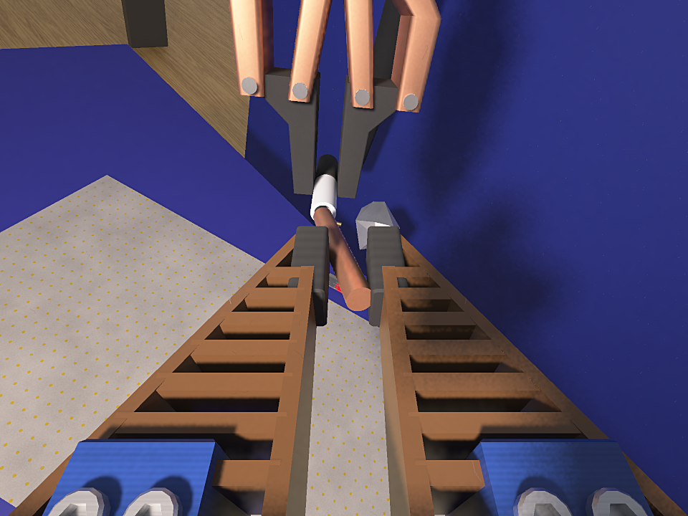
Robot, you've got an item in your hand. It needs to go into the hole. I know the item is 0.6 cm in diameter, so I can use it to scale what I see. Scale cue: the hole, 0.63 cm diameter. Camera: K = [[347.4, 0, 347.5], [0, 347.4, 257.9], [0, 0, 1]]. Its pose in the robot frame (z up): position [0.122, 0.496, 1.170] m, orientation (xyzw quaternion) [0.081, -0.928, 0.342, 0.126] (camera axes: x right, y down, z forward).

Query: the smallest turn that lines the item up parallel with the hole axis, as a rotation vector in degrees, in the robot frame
[-12, 2, -10]
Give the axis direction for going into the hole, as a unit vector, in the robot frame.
[0.02, -0.98, -0.18]
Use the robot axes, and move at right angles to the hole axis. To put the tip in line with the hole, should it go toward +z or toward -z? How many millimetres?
-z, 5 mm
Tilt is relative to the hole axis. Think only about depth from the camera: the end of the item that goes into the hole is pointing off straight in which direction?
Away from the camera
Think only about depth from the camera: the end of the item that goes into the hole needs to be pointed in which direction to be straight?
Toward the camera
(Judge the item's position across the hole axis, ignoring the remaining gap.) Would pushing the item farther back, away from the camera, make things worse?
No
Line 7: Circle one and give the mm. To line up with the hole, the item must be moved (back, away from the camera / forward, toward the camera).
Back, away from the camera, 5 mm
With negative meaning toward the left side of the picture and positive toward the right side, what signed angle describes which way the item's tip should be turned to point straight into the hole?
+12°
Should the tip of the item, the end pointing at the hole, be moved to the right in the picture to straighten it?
Yes
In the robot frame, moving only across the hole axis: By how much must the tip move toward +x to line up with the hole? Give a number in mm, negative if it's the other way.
-1
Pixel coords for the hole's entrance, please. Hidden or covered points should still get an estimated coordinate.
(323, 213)
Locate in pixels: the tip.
(322, 216)
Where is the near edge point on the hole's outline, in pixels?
(324, 205)
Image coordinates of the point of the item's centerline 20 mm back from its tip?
(336, 246)
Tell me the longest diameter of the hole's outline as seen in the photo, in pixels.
18 px
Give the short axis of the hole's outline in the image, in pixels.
16 px
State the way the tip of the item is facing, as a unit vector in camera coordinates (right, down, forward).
[-0.24, -0.49, 0.84]
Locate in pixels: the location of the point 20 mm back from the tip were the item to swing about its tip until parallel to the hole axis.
(318, 257)
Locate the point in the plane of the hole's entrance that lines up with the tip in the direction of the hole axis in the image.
(324, 199)
